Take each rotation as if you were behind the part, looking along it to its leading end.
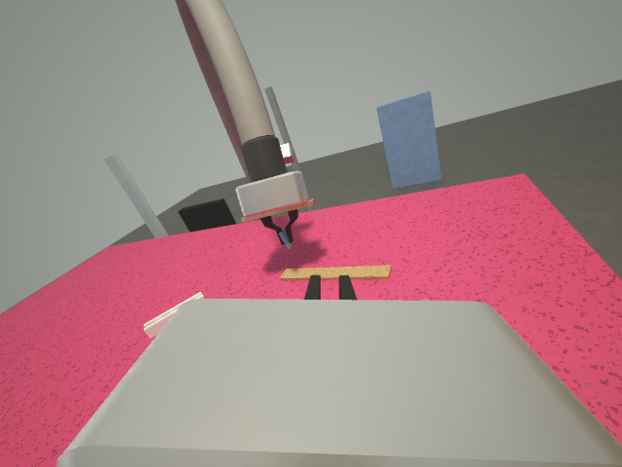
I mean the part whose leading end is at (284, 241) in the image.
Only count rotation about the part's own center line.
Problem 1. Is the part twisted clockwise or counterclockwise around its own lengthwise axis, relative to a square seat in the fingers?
clockwise
